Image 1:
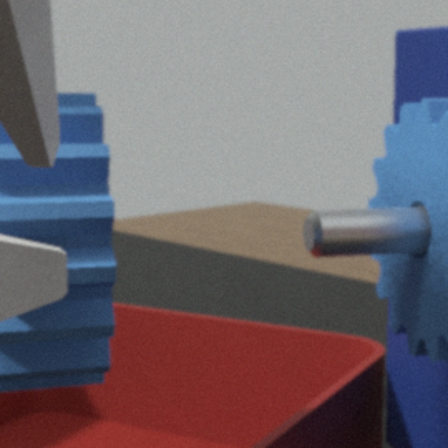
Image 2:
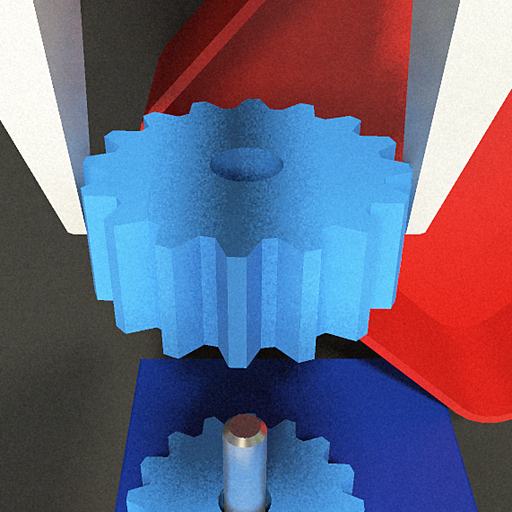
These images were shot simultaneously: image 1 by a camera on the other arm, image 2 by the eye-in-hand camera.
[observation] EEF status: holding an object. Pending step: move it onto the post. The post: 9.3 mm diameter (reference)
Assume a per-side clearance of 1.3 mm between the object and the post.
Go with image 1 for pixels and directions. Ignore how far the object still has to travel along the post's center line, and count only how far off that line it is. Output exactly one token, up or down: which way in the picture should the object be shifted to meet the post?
down

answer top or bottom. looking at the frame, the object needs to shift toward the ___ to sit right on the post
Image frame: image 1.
bottom

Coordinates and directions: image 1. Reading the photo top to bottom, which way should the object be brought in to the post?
Toward the bottom
